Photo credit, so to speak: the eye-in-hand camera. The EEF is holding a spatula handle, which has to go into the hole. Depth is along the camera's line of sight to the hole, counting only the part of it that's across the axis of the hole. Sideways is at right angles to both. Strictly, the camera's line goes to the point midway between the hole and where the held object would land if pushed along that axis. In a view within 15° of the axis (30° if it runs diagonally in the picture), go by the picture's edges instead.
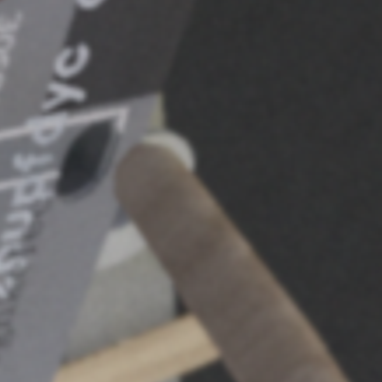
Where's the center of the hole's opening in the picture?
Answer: (87, 161)

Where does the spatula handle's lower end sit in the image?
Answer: (134, 159)

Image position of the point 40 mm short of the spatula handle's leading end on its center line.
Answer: (268, 347)

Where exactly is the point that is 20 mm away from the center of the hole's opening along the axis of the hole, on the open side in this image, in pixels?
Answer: (198, 241)

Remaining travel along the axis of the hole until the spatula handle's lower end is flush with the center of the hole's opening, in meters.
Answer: 0.0062 m

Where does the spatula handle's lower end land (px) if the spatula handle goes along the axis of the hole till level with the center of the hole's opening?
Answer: (100, 136)

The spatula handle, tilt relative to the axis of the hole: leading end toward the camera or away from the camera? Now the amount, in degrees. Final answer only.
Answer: Away, 21°

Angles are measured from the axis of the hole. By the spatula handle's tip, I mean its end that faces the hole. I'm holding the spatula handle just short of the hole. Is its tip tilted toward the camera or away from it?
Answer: Away from the camera.

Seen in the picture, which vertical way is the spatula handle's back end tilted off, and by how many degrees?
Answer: Down, 12°

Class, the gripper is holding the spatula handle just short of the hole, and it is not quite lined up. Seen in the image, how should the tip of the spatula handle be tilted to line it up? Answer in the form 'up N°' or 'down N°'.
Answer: down 12°

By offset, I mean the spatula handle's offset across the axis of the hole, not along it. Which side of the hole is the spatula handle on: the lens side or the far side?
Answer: the lens side

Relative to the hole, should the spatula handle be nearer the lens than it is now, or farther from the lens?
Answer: Farther

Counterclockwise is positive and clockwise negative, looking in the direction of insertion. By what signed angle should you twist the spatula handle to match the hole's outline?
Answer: +23°

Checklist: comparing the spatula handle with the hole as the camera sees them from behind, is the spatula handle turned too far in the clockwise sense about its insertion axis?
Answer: Yes
